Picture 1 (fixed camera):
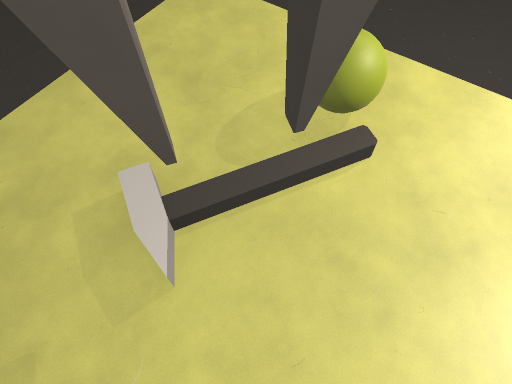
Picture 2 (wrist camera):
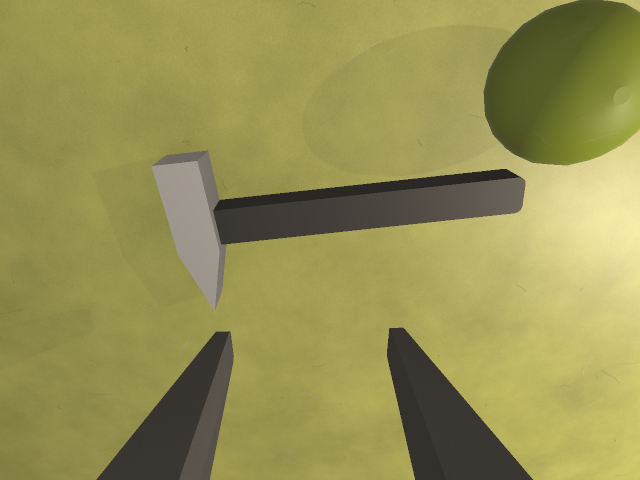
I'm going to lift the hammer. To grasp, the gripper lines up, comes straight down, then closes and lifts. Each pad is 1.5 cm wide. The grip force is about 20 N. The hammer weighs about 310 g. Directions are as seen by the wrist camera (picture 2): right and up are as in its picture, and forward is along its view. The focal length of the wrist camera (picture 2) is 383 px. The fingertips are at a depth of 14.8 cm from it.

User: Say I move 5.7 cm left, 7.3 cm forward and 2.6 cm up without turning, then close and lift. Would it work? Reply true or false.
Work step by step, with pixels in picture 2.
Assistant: Open fingertips: (163, 264) and (267, 263)
Their height above the table: 1.3 cm
Way in: clear.
The fingers overlap it by 1.0 cm from their tips.
Width at the pads: 1.9 cm
Once gripped, the pads press on it about 15° from head-on.
Weight: about 310 g
Center of mass: (216, 219), 2.8 cm horizontally from the middle of where it's gripped
The pads can hold that.
Answer: true

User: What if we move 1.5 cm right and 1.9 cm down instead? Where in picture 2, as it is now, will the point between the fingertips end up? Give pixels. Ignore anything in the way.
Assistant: (348, 390)

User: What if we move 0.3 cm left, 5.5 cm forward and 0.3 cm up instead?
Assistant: (306, 308)

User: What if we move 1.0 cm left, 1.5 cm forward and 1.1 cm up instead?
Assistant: (288, 306)
